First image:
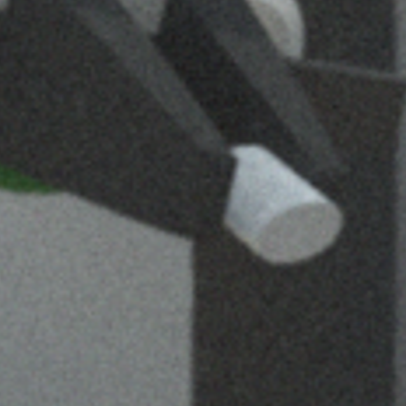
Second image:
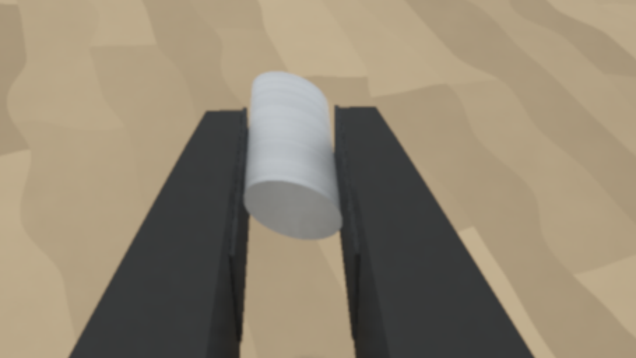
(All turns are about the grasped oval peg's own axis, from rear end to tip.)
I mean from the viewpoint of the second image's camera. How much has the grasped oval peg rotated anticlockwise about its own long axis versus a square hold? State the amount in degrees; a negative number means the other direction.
-30
